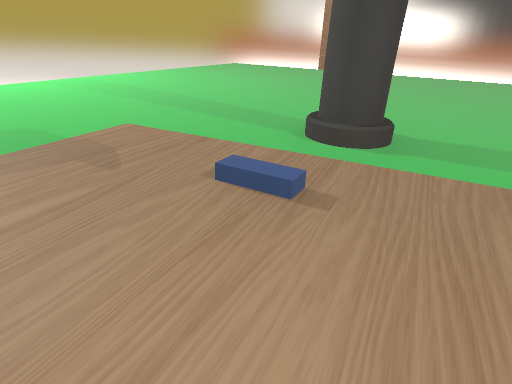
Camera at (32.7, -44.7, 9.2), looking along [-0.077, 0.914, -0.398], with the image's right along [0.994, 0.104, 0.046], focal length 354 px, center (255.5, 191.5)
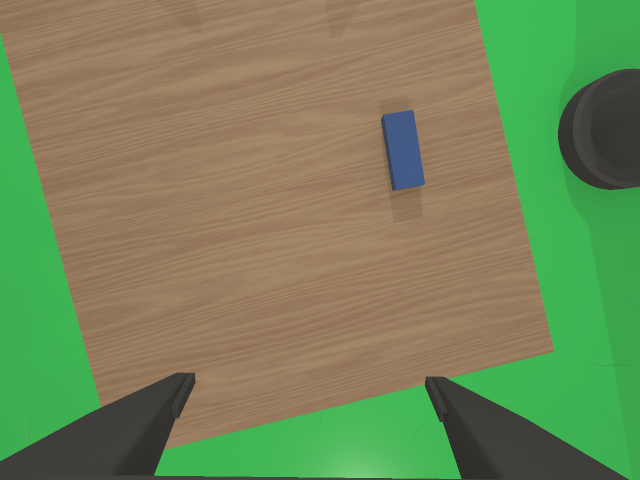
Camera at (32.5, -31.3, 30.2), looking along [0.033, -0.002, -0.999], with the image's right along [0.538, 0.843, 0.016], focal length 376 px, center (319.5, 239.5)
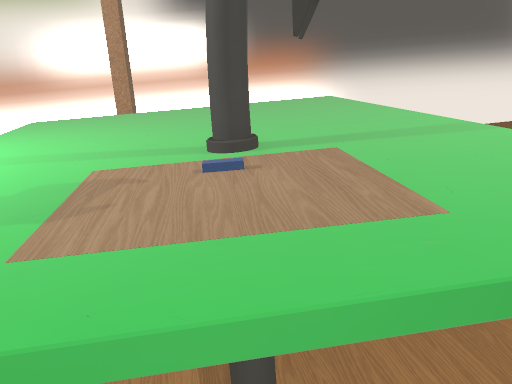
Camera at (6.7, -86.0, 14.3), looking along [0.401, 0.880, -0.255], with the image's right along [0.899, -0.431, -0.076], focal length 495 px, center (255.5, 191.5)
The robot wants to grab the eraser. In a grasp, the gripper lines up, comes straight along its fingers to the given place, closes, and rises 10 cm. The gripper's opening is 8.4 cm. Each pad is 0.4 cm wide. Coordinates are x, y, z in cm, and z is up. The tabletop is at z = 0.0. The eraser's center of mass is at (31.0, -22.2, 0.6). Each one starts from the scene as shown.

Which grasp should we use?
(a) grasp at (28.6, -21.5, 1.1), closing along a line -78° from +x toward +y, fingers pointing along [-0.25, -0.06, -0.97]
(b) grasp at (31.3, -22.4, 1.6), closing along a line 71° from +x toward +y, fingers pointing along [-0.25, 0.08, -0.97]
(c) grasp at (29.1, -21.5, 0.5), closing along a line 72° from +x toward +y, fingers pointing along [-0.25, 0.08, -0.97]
(c)

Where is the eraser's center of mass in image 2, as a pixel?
(402, 151)
